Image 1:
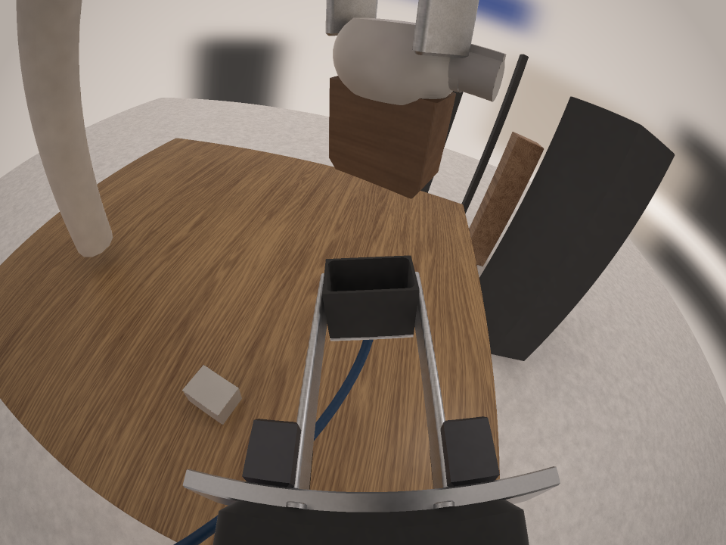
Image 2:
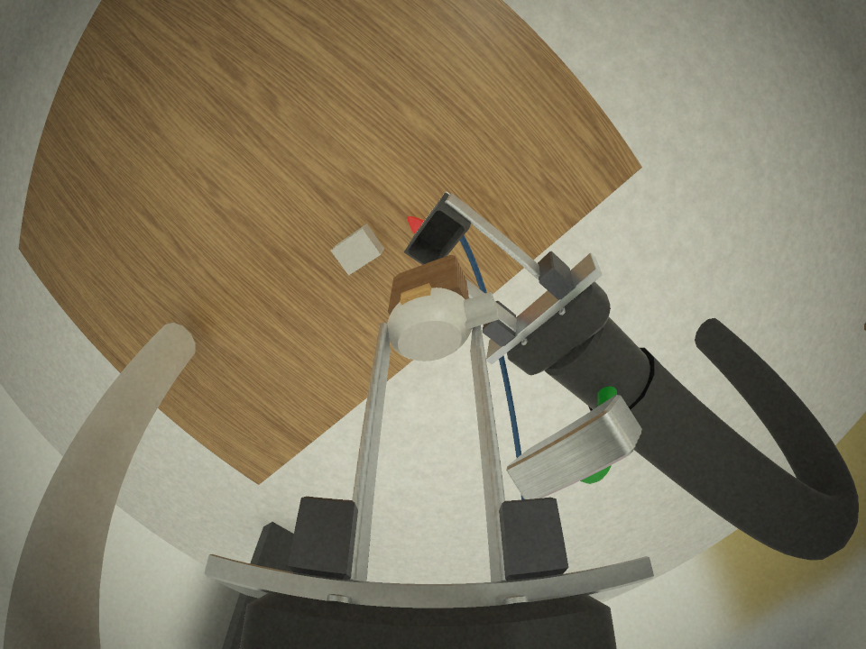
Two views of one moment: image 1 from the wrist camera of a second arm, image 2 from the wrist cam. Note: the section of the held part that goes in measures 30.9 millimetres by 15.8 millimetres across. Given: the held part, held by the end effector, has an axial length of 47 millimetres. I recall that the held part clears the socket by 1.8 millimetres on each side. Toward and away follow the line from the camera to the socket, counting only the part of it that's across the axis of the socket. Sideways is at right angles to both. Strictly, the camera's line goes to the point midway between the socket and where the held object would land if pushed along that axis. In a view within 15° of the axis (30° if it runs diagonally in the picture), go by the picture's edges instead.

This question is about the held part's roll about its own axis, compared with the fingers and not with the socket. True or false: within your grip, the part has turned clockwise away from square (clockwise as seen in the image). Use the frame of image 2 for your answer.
False

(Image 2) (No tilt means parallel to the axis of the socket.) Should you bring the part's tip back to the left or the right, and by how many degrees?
The right, 11°

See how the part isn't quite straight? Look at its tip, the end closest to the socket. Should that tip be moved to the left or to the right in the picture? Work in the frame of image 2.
Right

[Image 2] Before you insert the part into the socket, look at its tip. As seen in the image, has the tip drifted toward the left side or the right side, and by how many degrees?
The left side, 11 degrees

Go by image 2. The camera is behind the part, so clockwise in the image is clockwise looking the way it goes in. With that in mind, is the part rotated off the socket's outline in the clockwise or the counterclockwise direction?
It's rotated off in the clockwise direction.

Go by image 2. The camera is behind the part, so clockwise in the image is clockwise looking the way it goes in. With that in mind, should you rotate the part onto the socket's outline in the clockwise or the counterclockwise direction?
Rotate it in the counterclockwise direction.

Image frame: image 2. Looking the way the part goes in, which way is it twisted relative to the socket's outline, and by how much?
Clockwise, 34°

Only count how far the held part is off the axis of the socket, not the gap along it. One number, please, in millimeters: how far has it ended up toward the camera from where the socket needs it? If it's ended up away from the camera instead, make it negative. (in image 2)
+4 mm

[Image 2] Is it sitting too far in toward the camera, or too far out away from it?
Too far in toward the camera

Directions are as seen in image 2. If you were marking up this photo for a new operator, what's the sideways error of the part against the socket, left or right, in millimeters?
Right, 5 mm

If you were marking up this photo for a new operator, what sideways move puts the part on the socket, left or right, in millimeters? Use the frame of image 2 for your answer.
Left, 5 mm

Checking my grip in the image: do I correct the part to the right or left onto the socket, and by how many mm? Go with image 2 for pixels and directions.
Left, 5 mm
